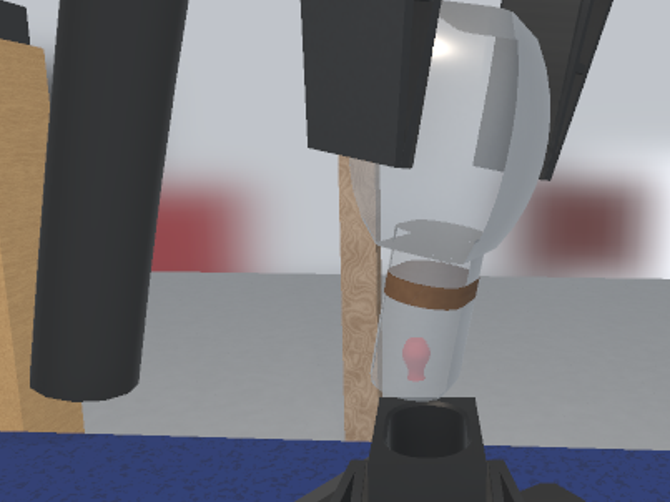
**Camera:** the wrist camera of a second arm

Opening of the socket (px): x=427, y=426
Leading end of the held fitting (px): x=415, y=378
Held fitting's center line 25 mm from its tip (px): x=438, y=255
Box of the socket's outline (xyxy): [386, 402, 467, 455]
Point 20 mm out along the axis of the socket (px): x=427, y=333
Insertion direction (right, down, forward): [0.00, 0.98, 0.21]
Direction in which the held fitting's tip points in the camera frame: [-0.18, 0.96, 0.21]
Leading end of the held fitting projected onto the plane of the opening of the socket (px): x=415, y=434
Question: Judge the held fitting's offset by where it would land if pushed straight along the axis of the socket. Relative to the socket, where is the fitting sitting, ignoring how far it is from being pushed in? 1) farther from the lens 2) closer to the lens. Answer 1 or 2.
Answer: 2
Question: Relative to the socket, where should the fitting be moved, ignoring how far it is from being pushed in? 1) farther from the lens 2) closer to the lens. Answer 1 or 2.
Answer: 1
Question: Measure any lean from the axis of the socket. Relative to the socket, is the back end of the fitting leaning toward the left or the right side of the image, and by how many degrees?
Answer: Toward the right side, 10.1 degrees
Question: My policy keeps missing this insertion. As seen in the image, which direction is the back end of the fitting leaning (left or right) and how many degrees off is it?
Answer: Right, 10.1 degrees
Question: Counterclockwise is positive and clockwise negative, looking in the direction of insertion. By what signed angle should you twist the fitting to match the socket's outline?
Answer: +19.0°
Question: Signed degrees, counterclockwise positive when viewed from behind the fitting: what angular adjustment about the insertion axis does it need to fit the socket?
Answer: +19.0
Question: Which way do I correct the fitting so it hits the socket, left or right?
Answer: right
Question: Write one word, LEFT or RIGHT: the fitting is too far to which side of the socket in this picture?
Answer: LEFT
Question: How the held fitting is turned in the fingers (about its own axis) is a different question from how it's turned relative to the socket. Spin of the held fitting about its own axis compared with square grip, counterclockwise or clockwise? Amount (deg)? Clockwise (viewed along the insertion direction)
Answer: 14.6° counterclockwise
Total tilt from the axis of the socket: 10.1°
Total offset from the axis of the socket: 4 mm
